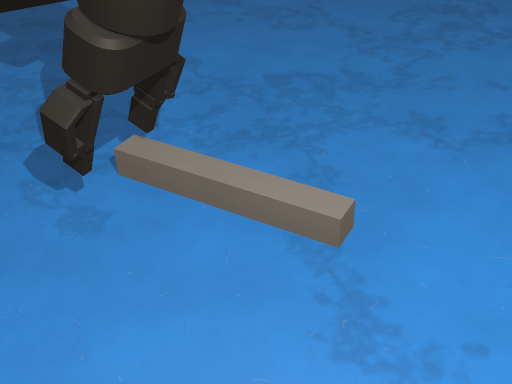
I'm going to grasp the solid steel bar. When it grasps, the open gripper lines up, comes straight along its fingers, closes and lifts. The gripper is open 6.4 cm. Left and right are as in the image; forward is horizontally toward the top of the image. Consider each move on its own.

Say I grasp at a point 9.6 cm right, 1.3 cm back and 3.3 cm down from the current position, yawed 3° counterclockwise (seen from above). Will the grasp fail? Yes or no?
No

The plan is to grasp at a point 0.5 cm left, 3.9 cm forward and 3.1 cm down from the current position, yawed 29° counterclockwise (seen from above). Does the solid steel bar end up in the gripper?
No.

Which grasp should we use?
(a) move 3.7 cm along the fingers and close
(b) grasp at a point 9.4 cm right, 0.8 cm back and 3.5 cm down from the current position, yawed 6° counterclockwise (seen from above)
(b)

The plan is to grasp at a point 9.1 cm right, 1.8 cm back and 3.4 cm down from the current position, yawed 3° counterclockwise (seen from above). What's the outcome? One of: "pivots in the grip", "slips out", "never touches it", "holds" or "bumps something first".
holds

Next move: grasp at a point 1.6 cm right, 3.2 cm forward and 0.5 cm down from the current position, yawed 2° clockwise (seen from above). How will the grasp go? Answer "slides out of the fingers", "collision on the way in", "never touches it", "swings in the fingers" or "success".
never touches it

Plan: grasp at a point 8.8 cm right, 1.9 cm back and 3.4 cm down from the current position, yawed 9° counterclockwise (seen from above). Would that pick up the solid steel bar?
Yes.

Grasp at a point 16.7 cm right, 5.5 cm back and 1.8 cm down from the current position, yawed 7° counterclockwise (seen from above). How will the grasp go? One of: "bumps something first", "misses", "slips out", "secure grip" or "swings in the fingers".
swings in the fingers

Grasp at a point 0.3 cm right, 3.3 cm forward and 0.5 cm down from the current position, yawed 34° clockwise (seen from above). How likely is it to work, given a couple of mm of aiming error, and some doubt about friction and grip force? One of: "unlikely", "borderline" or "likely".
unlikely

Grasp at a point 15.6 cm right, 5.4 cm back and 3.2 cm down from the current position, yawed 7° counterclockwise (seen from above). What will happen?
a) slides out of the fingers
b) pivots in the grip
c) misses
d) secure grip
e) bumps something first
b

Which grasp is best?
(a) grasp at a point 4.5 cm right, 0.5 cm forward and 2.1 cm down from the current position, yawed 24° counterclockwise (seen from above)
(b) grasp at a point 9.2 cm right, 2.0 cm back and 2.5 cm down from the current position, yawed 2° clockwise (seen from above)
(b)
